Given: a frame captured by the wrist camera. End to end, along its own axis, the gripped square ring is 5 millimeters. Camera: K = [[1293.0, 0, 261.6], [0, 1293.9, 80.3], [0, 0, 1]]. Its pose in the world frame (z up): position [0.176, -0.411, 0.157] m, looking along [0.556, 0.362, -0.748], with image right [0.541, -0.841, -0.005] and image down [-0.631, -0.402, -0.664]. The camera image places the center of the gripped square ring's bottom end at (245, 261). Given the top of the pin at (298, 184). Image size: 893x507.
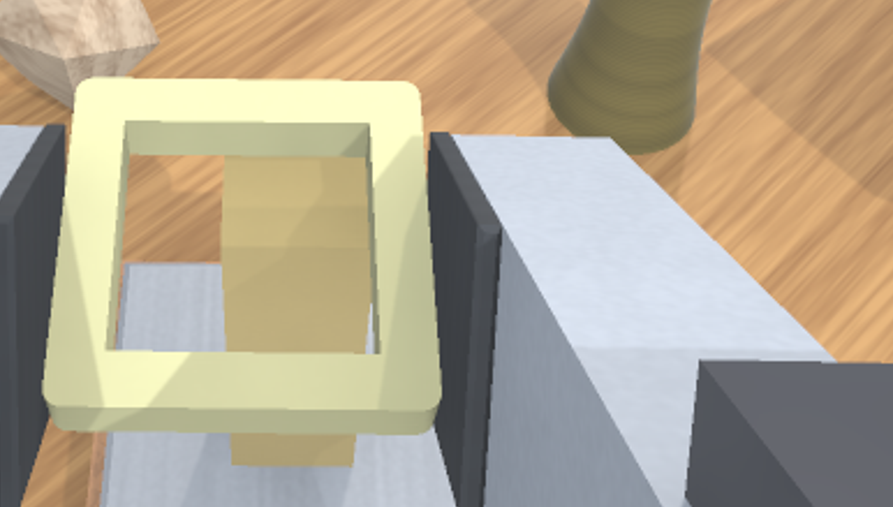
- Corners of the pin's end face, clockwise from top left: (225, 125), (370, 126), (376, 247), (220, 246)
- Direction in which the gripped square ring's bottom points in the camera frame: [0.00, 0.58, 0.82]
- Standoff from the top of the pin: 1.7 mm
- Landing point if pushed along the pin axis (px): (245, 274)
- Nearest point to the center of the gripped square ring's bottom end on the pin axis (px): (298, 171)

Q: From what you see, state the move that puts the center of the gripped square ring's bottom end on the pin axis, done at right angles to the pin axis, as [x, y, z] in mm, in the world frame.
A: [9.3, 1.1, 0.0]

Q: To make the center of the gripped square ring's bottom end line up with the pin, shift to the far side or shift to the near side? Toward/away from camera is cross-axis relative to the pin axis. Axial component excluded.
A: Far side

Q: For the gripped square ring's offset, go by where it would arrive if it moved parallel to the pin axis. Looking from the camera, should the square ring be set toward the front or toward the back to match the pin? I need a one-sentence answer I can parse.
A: It should be set toward the back.

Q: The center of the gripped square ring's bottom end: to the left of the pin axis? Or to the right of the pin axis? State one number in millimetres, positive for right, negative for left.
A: -4.0

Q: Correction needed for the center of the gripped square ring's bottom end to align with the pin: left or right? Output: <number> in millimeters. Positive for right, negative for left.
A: 4.0

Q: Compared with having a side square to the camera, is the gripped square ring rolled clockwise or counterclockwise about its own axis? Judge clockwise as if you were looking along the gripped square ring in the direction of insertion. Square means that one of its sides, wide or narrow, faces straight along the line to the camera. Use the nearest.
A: Clockwise

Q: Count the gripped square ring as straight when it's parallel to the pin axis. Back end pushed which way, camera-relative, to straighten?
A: Away from the camera.

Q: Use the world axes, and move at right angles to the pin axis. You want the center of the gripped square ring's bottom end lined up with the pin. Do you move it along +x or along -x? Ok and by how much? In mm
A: +x, 9.3 mm

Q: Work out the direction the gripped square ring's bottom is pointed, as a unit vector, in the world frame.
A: [0.09, 0.07, -0.99]
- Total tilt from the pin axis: 6°
